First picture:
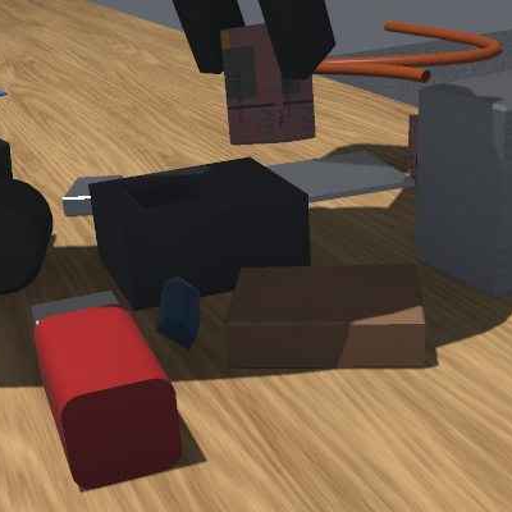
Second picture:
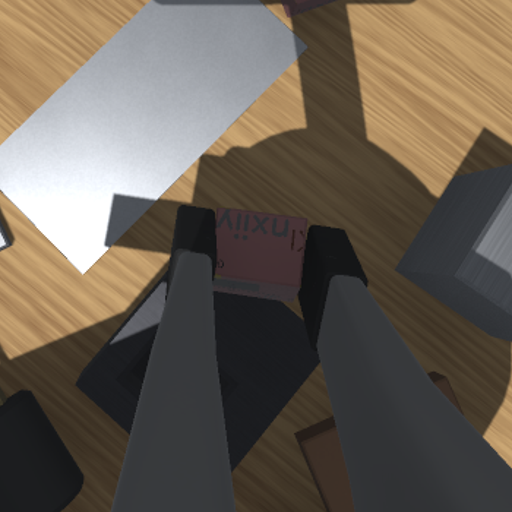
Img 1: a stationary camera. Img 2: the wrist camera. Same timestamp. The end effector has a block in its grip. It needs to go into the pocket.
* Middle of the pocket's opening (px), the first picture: (163, 190)
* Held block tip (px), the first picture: (273, 141)
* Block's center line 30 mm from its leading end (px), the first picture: (265, 33)
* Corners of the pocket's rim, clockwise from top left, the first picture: (126, 186), (181, 176), (204, 195), (144, 206)
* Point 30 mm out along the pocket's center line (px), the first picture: (151, 82)
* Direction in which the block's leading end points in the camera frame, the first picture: [0.09, 0.96, 0.26]
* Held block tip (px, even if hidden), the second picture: (256, 266)
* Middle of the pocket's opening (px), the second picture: (177, 381)
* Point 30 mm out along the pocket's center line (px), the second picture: (182, 404)
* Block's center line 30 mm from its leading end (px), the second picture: (257, 247)
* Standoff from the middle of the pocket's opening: 7.6 mm
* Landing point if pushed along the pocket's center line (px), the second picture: (252, 266)
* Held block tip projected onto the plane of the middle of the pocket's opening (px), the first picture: (274, 167)
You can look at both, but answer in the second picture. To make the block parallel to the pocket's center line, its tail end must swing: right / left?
Right
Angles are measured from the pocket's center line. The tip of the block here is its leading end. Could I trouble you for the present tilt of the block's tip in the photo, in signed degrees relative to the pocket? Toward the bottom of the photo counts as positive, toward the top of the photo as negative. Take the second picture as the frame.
+10°
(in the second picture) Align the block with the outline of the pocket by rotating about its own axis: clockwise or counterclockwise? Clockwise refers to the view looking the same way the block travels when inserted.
Clockwise
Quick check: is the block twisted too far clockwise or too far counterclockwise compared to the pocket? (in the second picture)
counterclockwise
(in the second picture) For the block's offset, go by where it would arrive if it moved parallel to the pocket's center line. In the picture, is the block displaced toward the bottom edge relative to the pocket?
No
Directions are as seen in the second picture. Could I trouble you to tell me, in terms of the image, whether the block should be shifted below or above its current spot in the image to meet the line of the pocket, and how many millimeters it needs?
Below, 29.4 mm
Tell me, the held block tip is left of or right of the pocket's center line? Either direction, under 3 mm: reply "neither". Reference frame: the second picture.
Right
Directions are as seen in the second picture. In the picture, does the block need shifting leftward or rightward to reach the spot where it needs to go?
It needs shifting leftward.
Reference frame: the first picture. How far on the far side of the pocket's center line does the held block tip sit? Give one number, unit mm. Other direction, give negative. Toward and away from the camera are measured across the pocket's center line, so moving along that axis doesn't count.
14.6
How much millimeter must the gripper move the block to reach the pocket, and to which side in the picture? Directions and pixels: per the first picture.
32.3 mm to the left
